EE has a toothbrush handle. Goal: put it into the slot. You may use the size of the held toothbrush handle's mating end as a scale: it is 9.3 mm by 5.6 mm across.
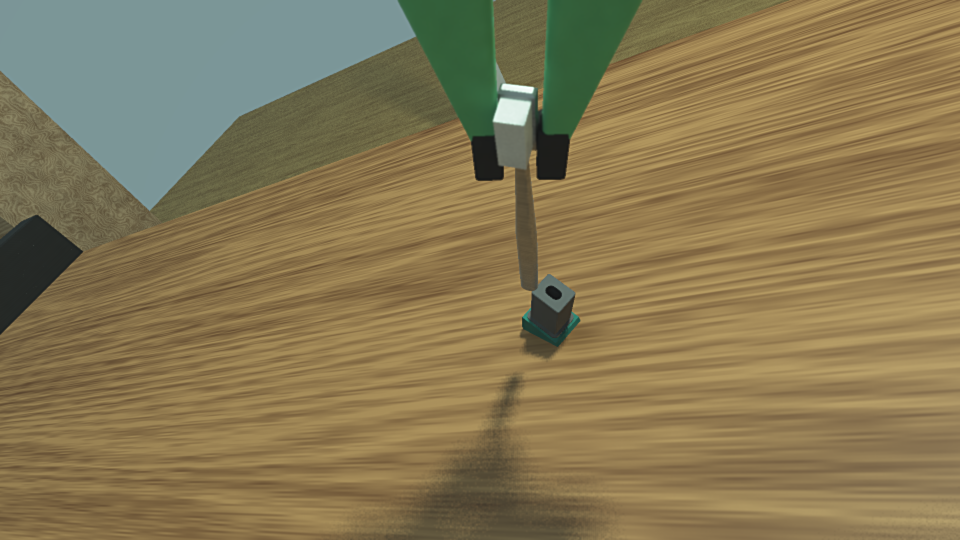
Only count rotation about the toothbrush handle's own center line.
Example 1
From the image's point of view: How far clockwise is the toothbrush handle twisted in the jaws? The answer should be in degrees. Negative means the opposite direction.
13

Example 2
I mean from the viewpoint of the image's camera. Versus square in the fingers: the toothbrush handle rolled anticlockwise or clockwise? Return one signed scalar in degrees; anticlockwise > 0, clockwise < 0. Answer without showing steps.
-13

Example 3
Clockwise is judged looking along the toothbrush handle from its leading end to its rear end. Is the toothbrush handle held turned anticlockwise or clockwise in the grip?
Anticlockwise

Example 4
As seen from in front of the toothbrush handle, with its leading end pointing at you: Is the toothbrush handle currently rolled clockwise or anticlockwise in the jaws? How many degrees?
Anticlockwise, 13 degrees
